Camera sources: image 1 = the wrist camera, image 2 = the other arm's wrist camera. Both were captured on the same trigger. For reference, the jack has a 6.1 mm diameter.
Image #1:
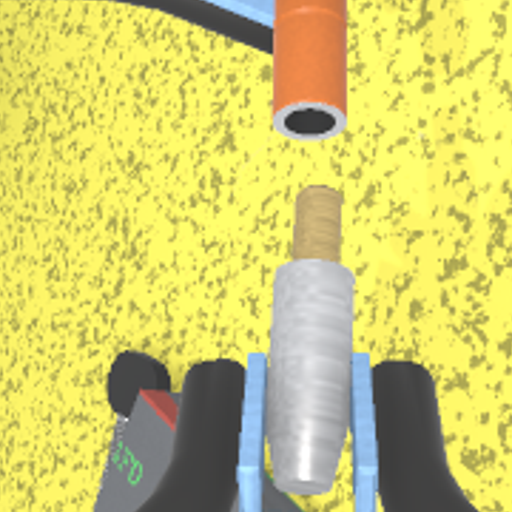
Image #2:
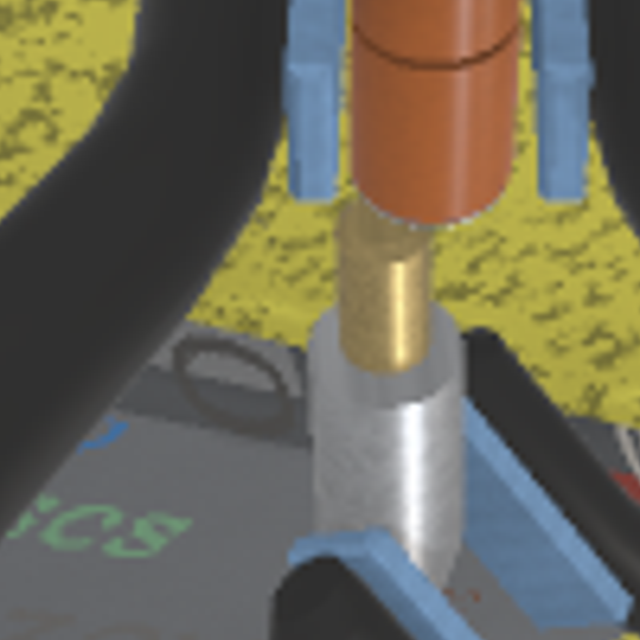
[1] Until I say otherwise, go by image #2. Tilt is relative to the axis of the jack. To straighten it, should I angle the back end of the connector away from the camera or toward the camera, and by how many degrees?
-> Away from the camera, 3 degrees
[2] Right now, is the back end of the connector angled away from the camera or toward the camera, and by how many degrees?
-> Toward the camera, 3 degrees
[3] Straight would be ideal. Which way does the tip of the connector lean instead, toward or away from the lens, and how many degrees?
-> Away from the lens, 3°
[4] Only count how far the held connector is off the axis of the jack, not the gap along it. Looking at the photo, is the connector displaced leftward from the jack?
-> Yes
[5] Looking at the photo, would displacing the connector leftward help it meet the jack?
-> No
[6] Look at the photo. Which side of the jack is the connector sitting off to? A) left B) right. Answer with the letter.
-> A
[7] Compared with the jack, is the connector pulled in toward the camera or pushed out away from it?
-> Pushed out
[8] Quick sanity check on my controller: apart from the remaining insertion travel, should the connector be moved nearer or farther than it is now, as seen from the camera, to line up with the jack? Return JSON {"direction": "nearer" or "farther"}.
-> {"direction": "nearer"}
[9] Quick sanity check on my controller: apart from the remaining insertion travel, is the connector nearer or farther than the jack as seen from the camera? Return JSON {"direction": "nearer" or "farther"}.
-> {"direction": "farther"}
